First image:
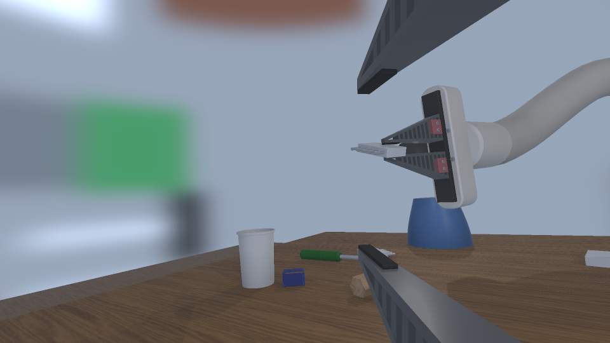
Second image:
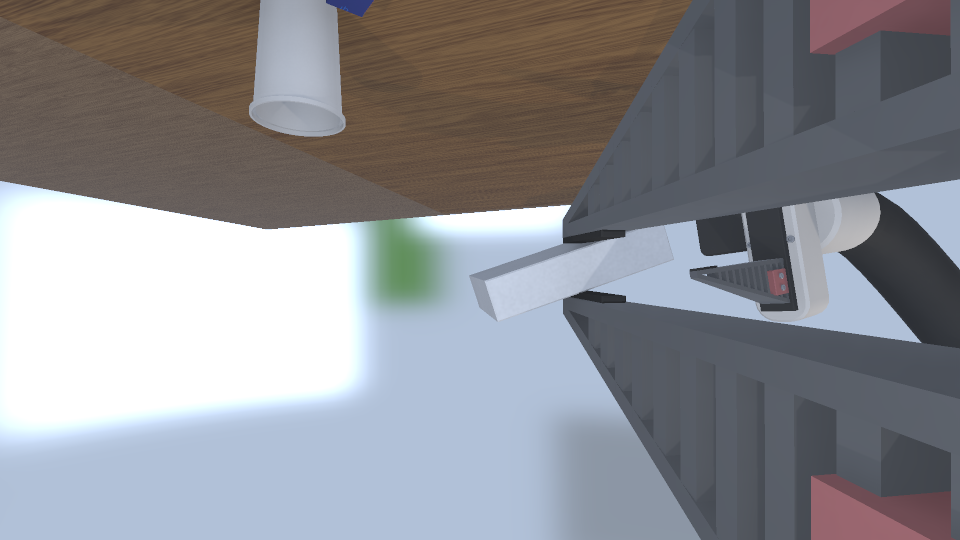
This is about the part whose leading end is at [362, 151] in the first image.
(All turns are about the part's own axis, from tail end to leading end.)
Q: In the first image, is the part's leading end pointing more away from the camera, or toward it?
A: Toward
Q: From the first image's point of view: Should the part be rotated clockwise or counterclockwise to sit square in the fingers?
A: Counterclockwise
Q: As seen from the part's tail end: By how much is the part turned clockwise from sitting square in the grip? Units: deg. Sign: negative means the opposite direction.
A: -18.0
